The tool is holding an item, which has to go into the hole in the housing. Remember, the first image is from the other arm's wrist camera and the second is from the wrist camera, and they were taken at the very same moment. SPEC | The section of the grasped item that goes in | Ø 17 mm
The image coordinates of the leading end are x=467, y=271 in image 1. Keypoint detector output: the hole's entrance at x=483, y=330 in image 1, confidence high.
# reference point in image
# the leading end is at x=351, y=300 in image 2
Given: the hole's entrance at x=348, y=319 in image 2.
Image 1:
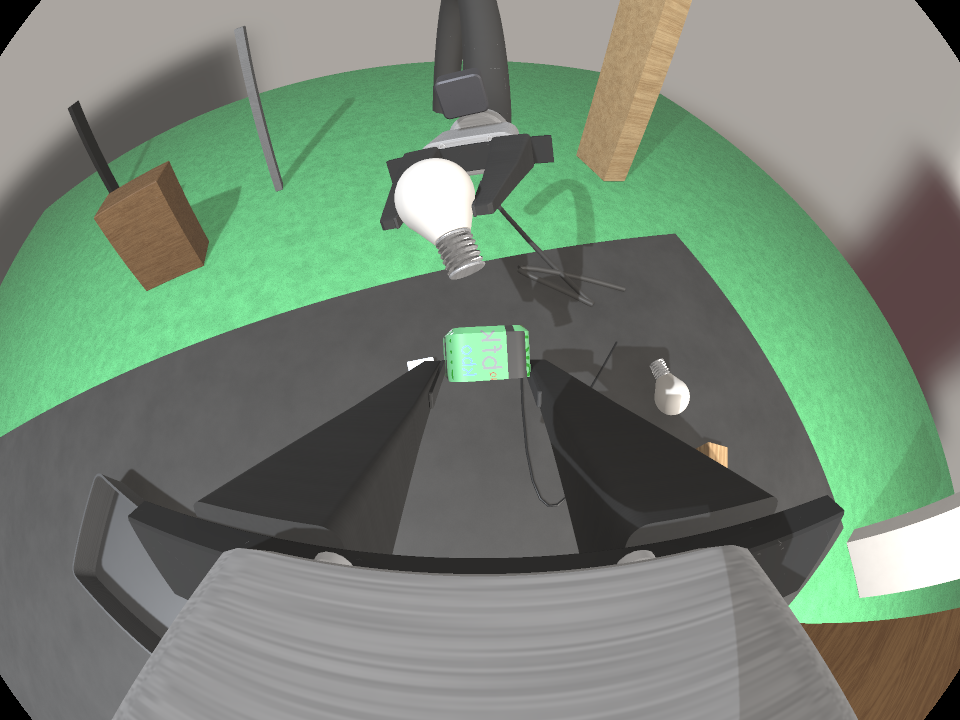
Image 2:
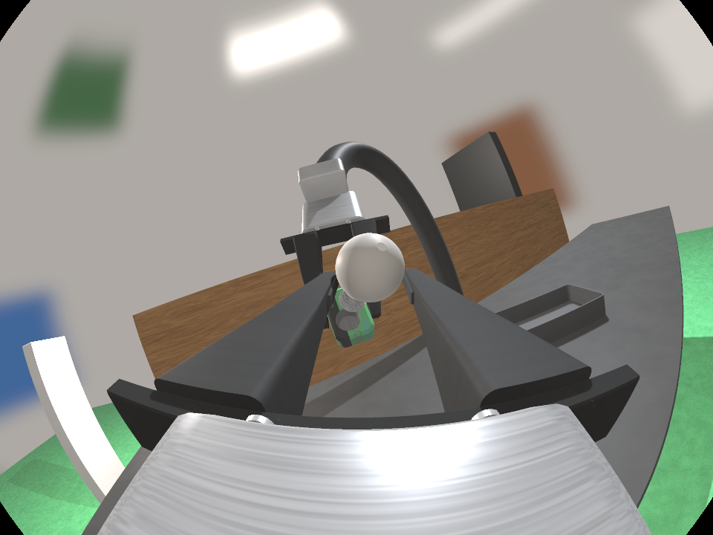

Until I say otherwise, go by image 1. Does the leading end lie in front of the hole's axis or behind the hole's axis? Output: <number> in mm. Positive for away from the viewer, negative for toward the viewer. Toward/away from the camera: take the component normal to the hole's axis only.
-2.2

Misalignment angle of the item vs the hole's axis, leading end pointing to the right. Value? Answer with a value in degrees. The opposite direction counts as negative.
19.7
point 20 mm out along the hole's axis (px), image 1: x=480, y=283
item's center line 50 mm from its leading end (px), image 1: x=425, y=176
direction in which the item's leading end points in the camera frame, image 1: [0.39, 0.92, 0.03]
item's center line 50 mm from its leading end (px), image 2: x=377, y=254
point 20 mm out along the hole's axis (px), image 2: x=345, y=308
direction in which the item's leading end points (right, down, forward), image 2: [-0.27, 0.54, 0.80]
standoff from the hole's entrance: 24.9 mm
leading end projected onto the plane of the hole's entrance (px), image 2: x=354, y=314
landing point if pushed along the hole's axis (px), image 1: x=471, y=330
